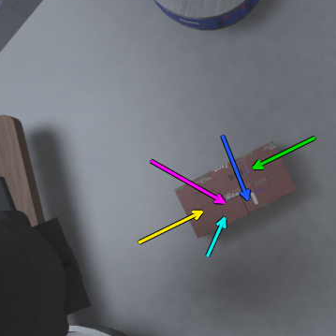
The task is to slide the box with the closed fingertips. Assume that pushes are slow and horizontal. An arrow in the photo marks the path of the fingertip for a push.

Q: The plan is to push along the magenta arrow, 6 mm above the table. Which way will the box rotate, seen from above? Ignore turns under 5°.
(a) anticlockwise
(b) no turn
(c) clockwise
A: a
